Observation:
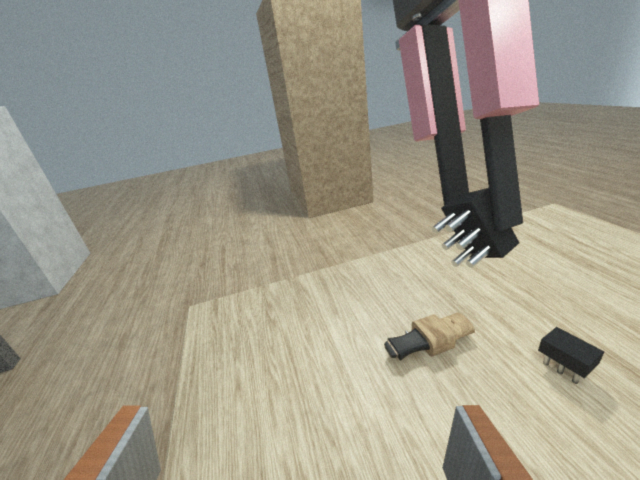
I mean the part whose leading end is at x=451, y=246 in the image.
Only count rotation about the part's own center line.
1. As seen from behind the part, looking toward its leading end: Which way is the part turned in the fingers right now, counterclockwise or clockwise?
clockwise
